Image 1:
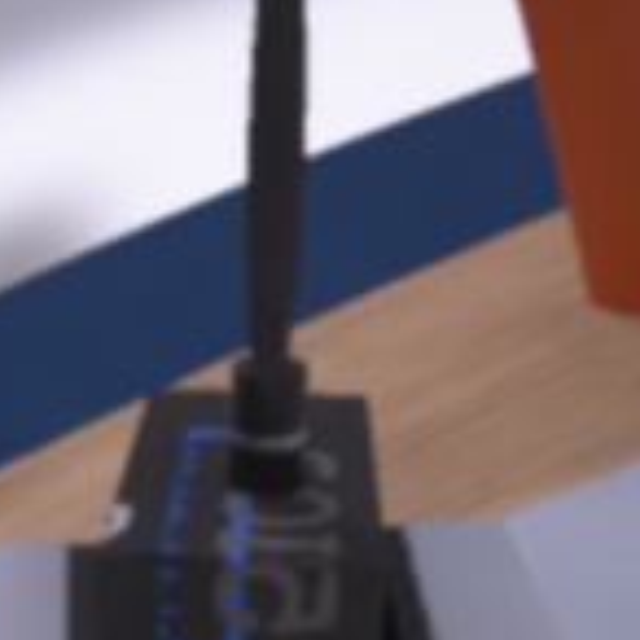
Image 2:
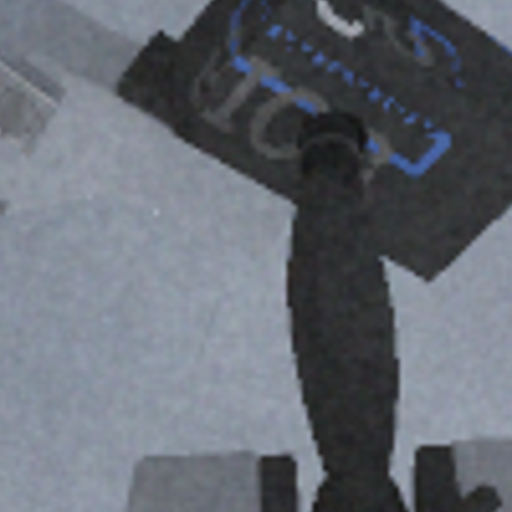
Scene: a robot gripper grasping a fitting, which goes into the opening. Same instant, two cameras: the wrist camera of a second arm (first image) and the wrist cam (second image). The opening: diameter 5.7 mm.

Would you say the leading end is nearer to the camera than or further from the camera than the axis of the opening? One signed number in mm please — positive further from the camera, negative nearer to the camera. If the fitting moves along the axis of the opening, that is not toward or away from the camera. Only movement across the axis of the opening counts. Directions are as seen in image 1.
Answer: -0.8
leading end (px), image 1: (265, 482)
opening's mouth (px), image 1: (266, 479)
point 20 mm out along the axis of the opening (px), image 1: (275, 189)
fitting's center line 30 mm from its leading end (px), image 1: (280, 29)
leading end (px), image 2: (327, 135)
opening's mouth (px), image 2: (335, 139)
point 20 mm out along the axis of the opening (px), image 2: (348, 291)
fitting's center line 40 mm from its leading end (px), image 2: (356, 490)
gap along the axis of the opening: 0.2 mm
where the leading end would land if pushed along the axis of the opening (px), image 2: (327, 134)
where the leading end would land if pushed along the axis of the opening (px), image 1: (265, 484)
